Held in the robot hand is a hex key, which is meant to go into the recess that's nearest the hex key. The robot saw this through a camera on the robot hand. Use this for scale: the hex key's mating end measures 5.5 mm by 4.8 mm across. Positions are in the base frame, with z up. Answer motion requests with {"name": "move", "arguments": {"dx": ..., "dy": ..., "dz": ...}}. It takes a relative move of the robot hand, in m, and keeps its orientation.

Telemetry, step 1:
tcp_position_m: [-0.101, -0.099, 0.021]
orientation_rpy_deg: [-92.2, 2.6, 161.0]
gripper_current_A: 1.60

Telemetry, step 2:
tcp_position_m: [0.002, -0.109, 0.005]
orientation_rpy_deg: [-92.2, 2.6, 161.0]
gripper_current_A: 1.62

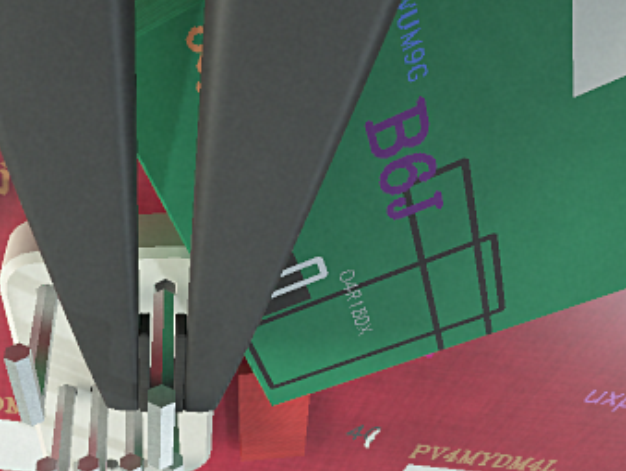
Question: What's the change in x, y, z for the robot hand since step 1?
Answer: [0.103, -0.010, -0.016]
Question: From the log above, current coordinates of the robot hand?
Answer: [0.002, -0.109, 0.005]
